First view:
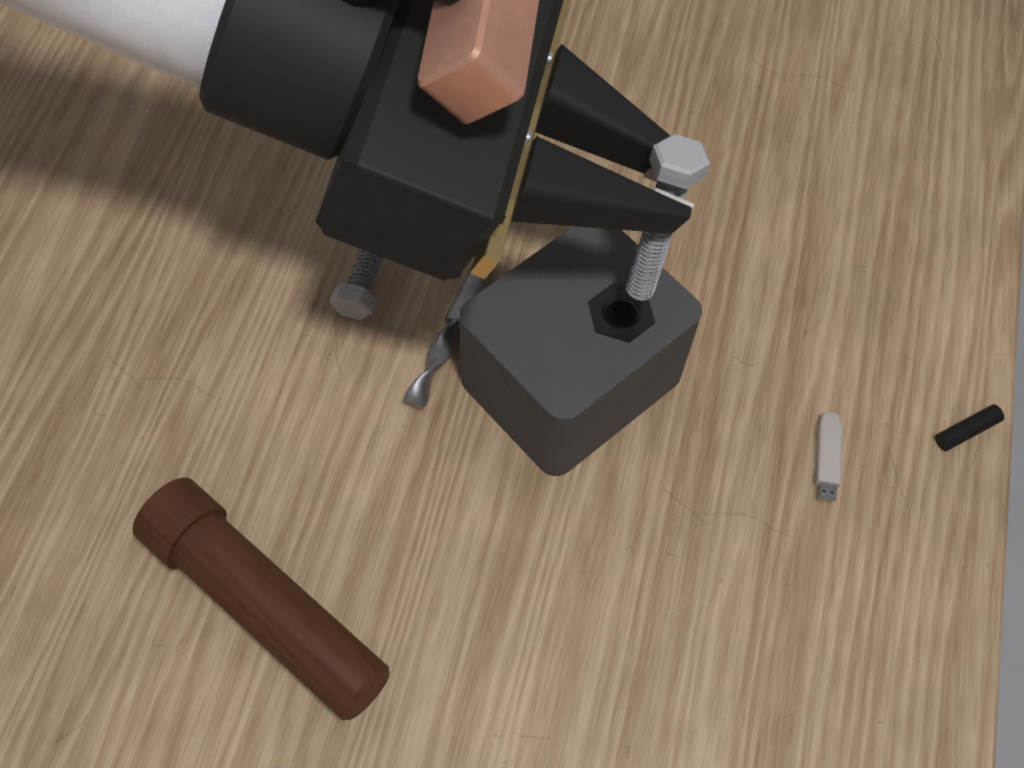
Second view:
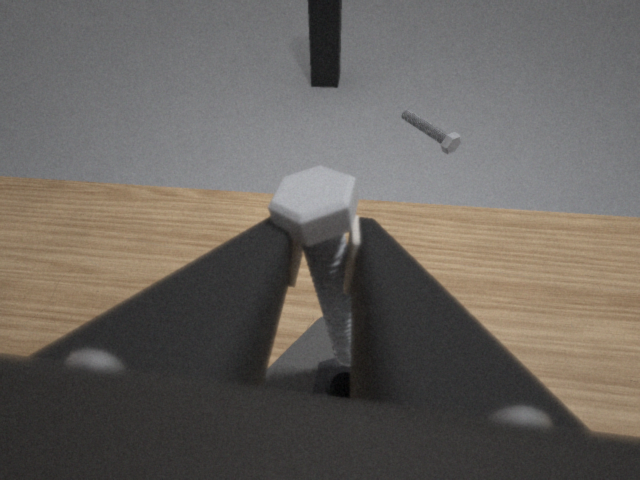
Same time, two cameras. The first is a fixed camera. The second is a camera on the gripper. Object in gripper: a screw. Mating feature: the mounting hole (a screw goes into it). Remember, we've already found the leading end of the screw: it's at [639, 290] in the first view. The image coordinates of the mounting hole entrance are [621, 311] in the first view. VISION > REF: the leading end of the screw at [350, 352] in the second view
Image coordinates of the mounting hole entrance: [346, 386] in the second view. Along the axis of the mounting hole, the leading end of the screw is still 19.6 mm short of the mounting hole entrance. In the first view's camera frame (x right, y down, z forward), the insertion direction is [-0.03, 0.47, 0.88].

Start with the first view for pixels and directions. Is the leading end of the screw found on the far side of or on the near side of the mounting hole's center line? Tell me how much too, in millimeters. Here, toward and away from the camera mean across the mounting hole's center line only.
Near side, 0.5 mm
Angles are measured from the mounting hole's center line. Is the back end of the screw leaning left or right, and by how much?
Right, 3°
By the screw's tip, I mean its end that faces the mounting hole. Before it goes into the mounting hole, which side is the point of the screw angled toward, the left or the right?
It's angled toward the left.
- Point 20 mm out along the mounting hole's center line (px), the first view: [626, 286]
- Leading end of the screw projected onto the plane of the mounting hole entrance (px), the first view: [634, 315]
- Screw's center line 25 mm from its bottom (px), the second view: [341, 315]
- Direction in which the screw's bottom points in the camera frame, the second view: [0.17, 0.70, 0.69]
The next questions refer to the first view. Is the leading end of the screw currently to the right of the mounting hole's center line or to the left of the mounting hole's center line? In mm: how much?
Right, 5.6 mm
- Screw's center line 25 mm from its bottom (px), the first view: [652, 249]
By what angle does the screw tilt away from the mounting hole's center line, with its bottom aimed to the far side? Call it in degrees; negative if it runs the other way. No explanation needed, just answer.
-9
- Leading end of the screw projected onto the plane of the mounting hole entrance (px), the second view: [347, 372]
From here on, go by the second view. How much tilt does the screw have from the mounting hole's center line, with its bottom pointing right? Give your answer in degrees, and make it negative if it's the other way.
+9
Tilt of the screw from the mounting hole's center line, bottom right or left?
Right
